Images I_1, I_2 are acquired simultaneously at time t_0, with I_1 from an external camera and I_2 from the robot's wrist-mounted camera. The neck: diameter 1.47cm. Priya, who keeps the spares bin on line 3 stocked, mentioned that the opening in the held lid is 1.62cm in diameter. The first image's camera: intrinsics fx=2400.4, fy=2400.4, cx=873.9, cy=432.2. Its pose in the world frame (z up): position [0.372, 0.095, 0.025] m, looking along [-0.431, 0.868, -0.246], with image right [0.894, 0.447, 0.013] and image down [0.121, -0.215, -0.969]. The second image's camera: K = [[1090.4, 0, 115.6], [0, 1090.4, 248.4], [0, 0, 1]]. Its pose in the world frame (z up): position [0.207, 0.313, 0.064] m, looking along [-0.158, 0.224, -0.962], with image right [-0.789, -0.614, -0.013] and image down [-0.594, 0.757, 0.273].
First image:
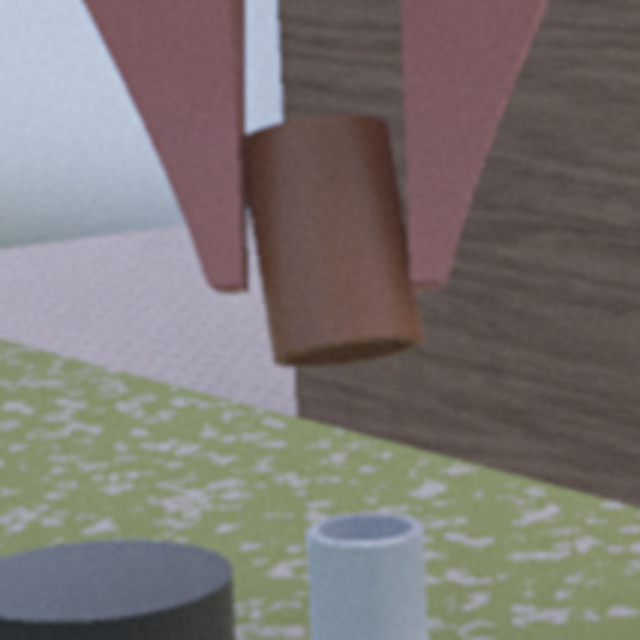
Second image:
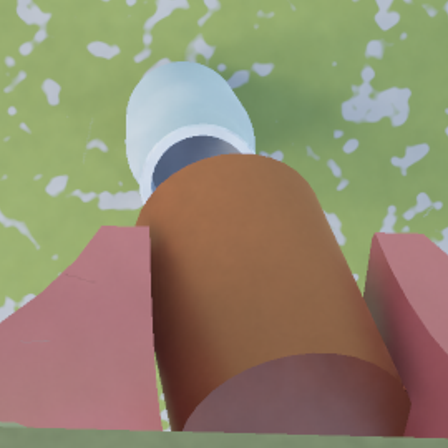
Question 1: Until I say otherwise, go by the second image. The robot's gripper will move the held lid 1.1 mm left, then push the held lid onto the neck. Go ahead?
No. Tilt the held lid's rear end 6.9° left and 20.4° up in the image, pivoting on its leading end. Then make that move, and guide it straight on.
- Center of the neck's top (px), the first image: (365, 527)
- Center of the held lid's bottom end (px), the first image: (349, 353)
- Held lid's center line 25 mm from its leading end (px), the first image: (317, 159)
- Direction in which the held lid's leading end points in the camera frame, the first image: [0.17, 0.98, -0.08]
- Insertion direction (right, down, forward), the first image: [-0.01, 0.97, 0.25]
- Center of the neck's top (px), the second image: (201, 185)
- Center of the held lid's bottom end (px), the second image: (227, 233)
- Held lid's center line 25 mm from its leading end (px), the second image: (286, 413)
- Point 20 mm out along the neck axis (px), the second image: (214, 228)
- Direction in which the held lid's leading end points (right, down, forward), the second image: [-0.11, -0.59, 0.80]
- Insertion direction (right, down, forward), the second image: [0.01, -0.27, 0.96]
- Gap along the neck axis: 22.9 mm
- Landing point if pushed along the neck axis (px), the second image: (210, 182)
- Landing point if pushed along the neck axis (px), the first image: (356, 528)
